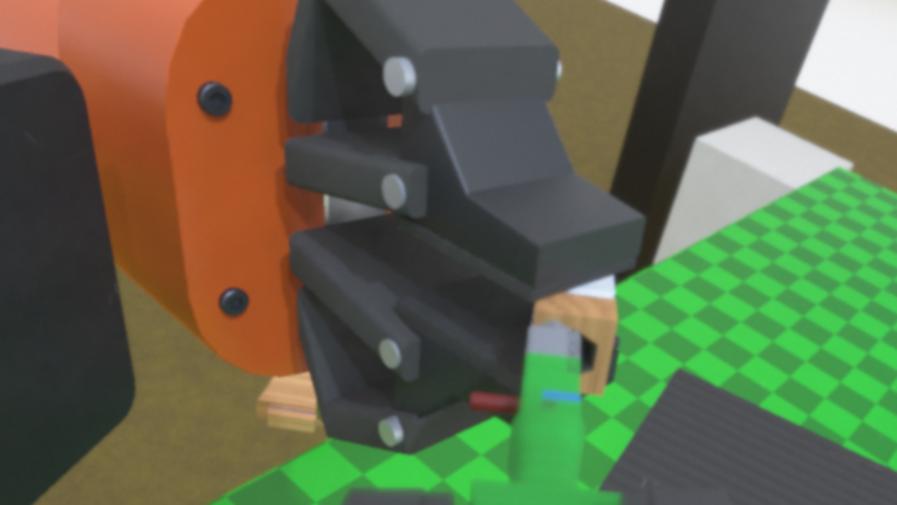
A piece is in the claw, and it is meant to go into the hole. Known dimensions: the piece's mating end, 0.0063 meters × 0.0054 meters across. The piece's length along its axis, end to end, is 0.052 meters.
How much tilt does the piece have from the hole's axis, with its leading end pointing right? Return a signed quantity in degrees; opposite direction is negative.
0
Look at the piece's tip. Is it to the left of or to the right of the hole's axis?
left
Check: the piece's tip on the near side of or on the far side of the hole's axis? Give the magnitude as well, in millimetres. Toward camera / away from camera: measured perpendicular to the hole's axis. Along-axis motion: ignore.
near side, 2.2 mm
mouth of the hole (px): (570, 354)
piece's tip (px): (551, 339)
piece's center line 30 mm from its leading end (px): (543, 493)
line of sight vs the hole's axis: 30 degrees
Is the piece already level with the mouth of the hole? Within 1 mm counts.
yes
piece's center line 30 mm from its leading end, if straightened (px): (543, 493)
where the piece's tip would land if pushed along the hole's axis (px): (552, 338)
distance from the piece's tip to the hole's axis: 3.3 mm
